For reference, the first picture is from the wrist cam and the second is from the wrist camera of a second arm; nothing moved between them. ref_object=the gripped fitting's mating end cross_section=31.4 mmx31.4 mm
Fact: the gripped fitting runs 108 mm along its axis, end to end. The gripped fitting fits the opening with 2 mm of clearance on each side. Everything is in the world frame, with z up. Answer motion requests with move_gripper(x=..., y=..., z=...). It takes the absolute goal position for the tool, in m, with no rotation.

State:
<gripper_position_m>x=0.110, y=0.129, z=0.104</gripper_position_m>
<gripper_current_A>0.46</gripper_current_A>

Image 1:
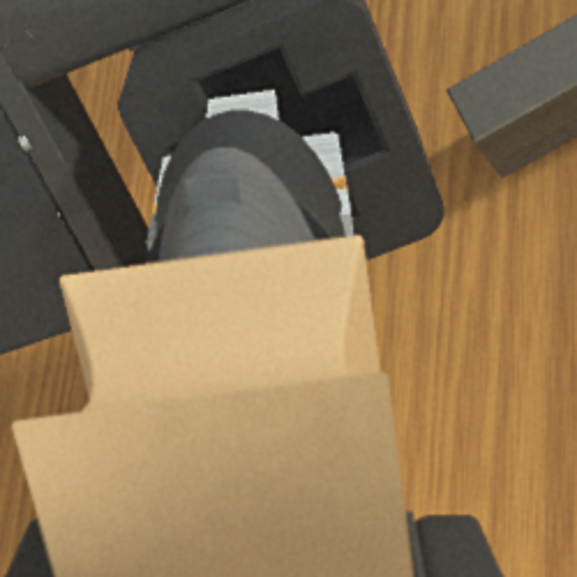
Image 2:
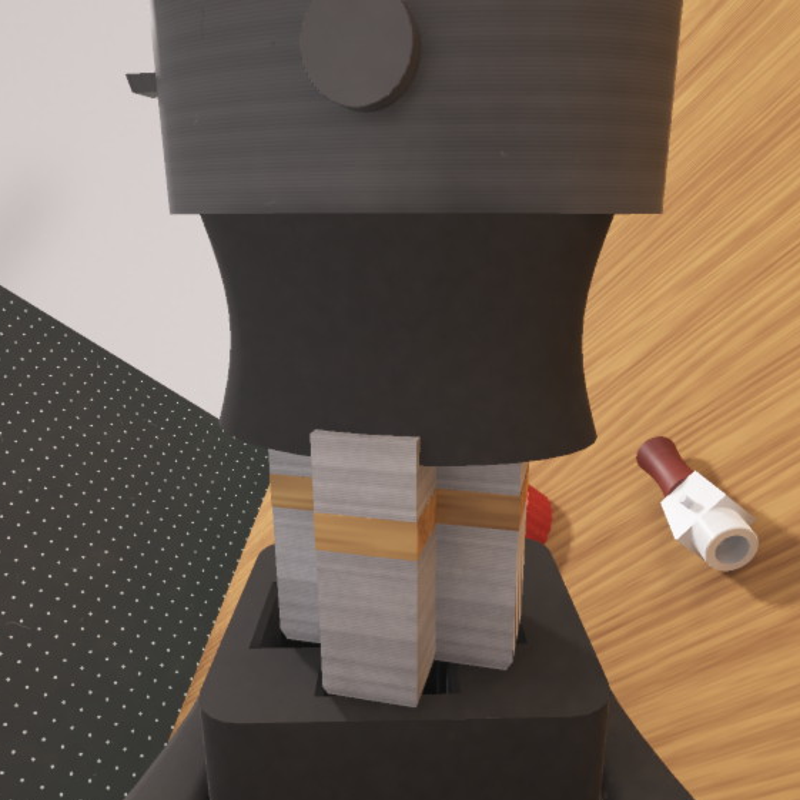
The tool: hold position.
move_gripper(x=0.110, y=0.129, z=0.104)
